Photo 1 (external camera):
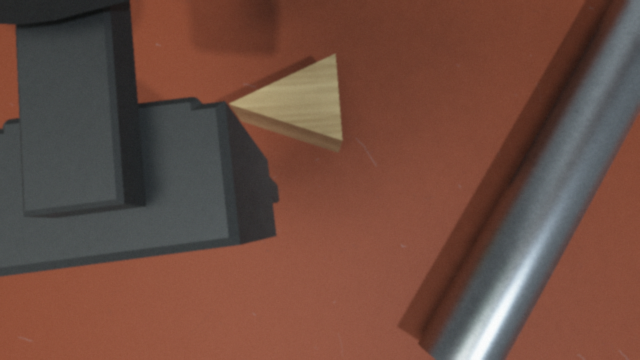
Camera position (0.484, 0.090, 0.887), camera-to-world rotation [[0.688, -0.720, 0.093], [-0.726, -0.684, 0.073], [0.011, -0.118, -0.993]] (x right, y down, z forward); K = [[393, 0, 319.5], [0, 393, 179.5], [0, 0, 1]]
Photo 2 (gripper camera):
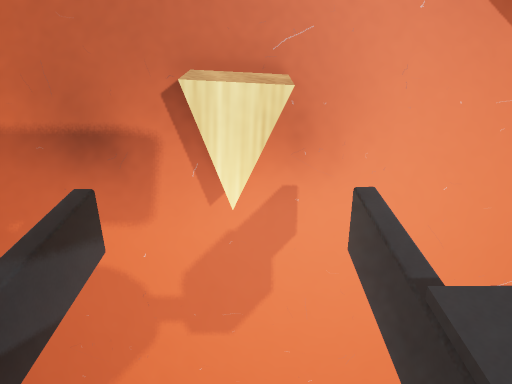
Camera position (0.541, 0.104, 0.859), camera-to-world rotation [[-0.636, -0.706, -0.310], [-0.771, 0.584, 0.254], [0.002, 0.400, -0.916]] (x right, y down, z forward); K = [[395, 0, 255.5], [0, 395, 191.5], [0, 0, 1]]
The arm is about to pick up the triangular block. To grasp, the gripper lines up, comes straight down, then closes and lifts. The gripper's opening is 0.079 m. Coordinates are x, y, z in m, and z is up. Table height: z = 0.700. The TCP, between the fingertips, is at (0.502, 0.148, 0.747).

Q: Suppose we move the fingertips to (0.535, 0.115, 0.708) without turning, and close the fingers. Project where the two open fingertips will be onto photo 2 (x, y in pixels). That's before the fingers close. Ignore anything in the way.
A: (132, 56) and (349, 54)

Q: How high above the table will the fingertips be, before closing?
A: 0.008 m

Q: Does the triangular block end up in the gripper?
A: Yes
